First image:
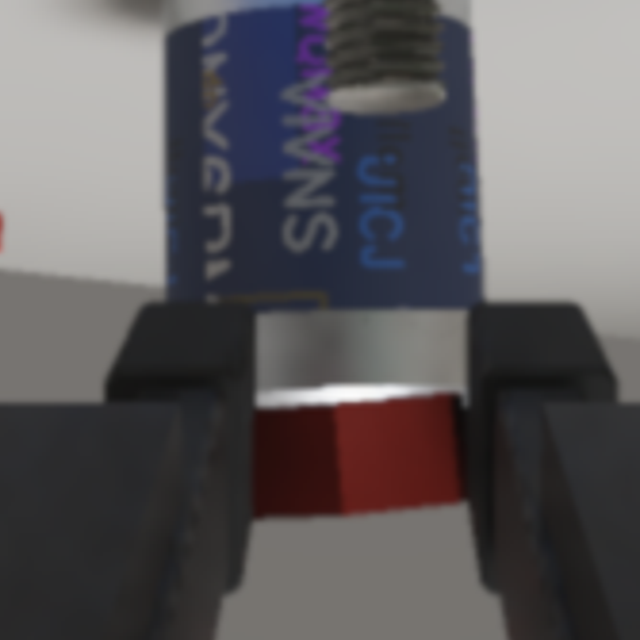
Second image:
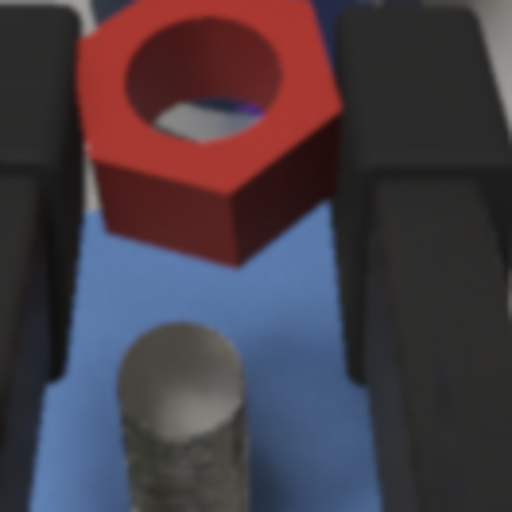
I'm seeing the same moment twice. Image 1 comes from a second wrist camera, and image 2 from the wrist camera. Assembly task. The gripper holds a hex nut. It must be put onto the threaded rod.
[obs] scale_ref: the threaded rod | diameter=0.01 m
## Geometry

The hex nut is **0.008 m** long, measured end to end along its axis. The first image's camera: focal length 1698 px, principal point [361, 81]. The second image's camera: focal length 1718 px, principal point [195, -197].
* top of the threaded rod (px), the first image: [386, 102]
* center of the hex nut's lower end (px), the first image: [356, 399]
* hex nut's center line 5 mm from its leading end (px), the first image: [361, 463]
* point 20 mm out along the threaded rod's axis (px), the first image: [395, 352]
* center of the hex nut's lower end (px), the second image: [213, 157]
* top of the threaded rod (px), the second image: [179, 375]
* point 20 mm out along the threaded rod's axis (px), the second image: [167, 219]
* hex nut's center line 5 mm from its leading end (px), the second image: [207, 110]
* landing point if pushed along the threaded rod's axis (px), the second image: [222, 344]
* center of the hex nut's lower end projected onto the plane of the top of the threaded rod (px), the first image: [347, 109]
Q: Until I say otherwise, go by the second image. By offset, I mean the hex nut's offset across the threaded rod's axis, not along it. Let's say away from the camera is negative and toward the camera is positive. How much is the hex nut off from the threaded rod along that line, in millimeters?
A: -2 mm
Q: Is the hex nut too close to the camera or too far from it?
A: Too far
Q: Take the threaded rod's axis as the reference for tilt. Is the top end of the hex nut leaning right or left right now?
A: Left
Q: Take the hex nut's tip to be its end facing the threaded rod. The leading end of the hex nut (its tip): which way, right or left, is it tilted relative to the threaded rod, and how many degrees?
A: Right, 3°
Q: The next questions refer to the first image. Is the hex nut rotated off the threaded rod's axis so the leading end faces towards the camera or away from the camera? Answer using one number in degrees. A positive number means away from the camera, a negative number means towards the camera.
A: 0
